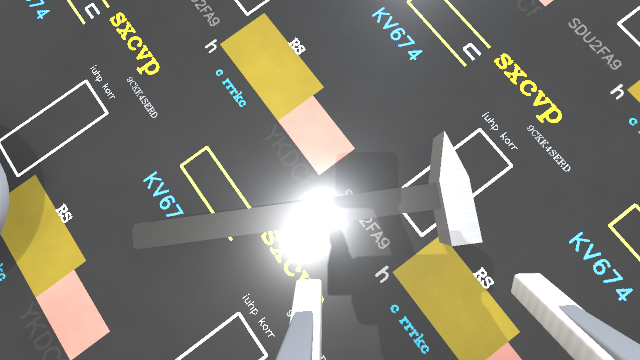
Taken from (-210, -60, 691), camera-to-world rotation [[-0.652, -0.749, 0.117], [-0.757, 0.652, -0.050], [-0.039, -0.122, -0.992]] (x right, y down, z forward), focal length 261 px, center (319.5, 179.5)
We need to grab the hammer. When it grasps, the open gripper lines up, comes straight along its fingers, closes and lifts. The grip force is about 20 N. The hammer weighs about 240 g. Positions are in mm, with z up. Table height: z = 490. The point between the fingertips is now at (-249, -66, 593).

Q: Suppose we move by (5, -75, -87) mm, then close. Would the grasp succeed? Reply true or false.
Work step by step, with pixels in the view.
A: Open fingertips: (400, 176) and (496, 172)
Their height above the table: 16 mm
Way in: clear.
The fingers overlap it by 6 mm from their tips.
Width at the pads: 19 mm
Once gripped, the pads press on it head-on.
Weight: about 240 g
Center of mass: (424, 200)
The pads can hold that.
Answer: true

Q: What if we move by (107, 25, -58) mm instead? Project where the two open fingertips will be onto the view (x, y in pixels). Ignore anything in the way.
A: (182, 151) and (288, 147)

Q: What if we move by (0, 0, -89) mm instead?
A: (326, 251) and (422, 248)

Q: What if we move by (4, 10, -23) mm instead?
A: (301, 281) and (453, 277)

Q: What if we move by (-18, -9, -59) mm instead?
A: (357, 273) and (475, 269)

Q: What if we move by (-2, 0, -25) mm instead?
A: (327, 276) and (477, 272)

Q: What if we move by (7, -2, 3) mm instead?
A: (313, 270) and (507, 264)

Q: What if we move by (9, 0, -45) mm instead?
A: (313, 249) and (439, 245)

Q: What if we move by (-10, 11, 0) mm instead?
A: (315, 330) and (508, 326)
